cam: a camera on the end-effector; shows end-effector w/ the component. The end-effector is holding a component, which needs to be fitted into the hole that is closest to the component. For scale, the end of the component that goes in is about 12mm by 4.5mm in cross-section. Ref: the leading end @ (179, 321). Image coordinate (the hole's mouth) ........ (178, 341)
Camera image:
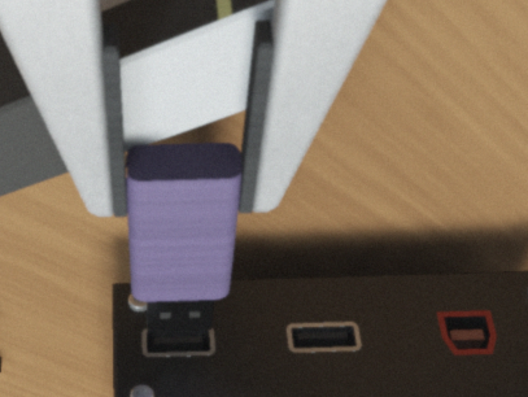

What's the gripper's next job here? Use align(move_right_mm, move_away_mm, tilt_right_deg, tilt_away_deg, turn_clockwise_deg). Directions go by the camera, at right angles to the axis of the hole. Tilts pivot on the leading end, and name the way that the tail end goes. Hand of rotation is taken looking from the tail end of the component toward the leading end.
align(0.0, -0.1, 0, 0, 0)
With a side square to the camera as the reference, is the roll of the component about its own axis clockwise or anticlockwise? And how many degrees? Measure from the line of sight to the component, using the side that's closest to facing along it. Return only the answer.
Anticlockwise, 4°
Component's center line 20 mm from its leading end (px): (180, 257)
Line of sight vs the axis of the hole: 32°
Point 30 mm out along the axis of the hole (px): (181, 246)
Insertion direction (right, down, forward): [0.00, 0.49, 0.87]
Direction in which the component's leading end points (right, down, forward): [0.00, 0.48, 0.87]
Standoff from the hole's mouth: 7.0 mm
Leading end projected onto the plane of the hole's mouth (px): (178, 341)
